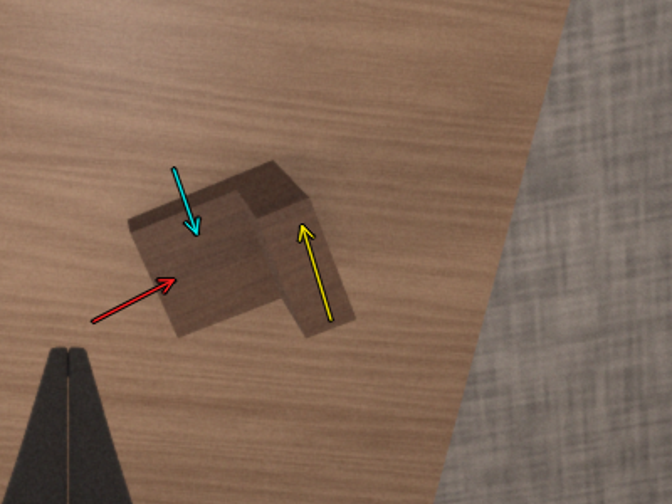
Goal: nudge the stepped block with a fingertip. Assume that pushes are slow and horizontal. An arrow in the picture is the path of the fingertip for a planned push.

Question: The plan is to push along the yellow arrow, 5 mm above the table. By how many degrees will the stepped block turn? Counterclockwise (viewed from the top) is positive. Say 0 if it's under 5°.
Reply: 33
